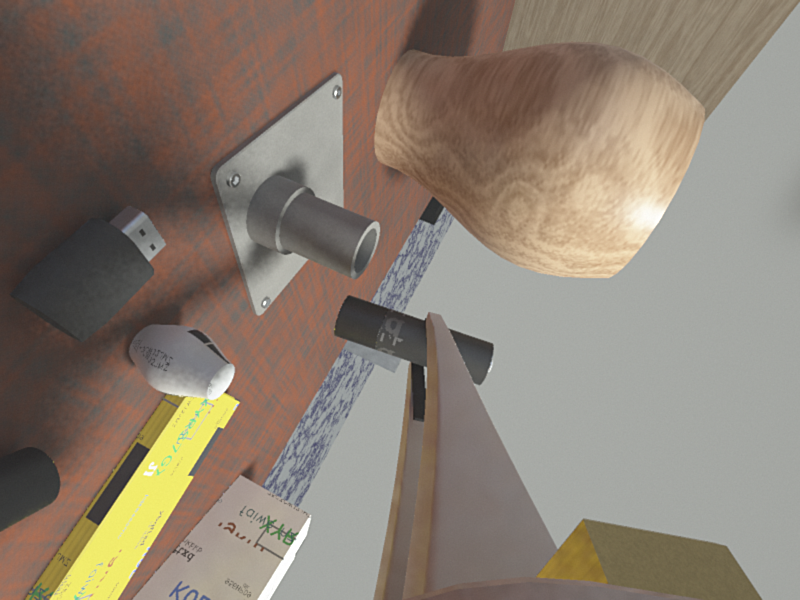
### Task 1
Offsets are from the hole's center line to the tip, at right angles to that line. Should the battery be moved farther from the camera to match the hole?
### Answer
Yes

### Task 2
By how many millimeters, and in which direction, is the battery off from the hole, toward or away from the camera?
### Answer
3 mm toward the camera

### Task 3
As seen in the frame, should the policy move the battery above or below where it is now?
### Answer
Above

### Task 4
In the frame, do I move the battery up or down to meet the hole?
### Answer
up

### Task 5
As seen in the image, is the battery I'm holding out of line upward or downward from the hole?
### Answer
downward

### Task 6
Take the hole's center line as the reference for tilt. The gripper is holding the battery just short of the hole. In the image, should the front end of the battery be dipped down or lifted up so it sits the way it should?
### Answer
up

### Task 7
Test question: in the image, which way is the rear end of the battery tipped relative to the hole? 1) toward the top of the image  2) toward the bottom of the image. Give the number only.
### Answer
1

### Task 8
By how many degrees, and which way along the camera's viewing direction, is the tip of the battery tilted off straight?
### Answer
8° toward the camera
